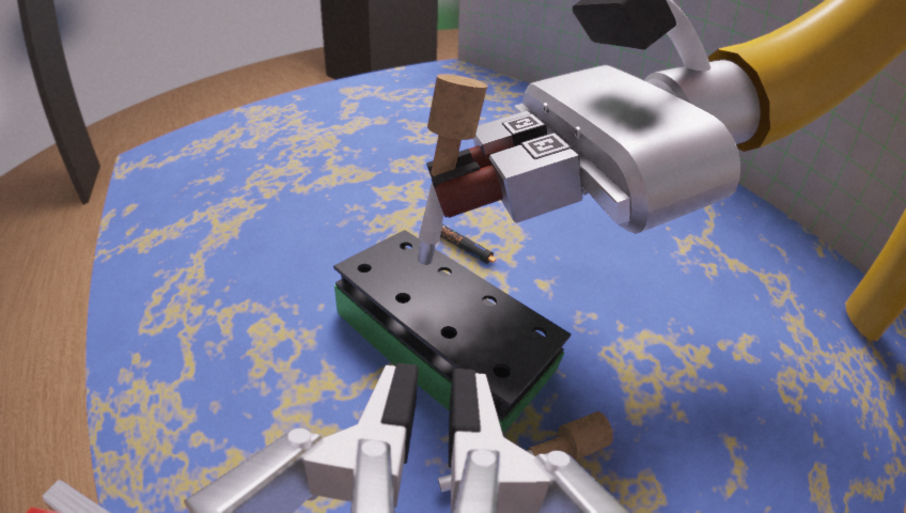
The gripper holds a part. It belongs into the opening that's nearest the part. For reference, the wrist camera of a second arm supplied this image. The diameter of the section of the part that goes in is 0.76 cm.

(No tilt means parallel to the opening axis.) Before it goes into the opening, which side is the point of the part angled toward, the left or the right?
It's angled toward the left.
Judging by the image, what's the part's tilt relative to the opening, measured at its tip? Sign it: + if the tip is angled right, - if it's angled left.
-6°
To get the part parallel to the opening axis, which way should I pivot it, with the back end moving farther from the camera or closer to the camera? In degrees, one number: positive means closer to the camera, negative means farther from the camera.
+1
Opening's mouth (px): (402,297)
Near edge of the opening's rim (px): (402,303)
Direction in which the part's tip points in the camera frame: [-0.20, 0.79, 0.58]
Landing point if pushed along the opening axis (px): (422,299)
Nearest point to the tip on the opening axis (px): (403,258)
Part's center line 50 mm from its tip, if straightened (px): (431,169)
